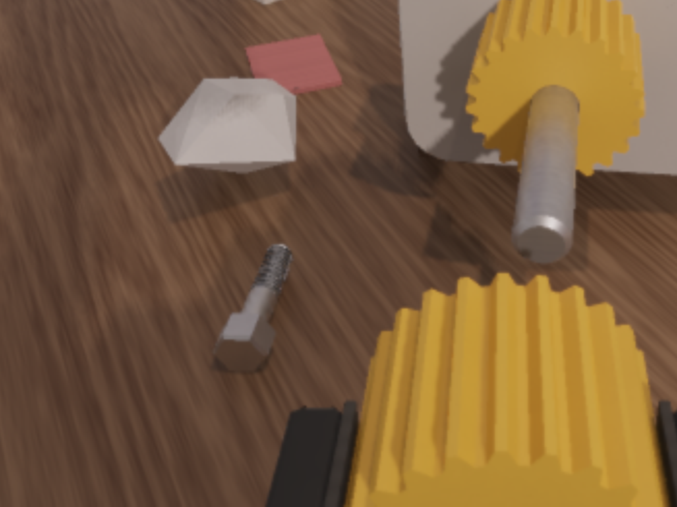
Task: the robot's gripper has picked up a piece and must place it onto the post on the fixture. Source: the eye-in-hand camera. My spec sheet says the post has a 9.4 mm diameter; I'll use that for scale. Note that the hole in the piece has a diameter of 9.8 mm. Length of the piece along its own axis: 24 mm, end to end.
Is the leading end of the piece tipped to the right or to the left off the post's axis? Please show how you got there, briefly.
Leading end at x=507, y=377
10 mm back along its center line: x=507, y=448
If it were straight, that would be at x=498, y=447
The difference has a component of 8.6 px to the right
At about 8.57 px/mm, that's 8.6 / 8.57 = 1.0 mm
Its tail end leans asin(1.0 / 10) = 6° that way, so its leading end points to the left
Answer: Left

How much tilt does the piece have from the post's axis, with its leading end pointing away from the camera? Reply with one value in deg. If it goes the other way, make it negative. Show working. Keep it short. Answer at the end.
Leading end at x=507, y=377
10 mm back along its center line: x=507, y=448
If it were straight, that would be at x=498, y=447
The difference has a component of 0.5 px nearer to the camera
At about 5.75 px/mm, that's 0.5 / 5.75 = 0.1 mm
Its tail end leans asin(0.1 / 10) = 1° that way, so its leading end points further from the camera
Answer: +1

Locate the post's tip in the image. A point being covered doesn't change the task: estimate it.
x=541, y=244

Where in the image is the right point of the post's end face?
x=564, y=247

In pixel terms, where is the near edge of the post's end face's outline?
x=543, y=226

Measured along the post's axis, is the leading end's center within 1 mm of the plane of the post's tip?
No

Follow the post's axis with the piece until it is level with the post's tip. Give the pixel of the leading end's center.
x=524, y=242
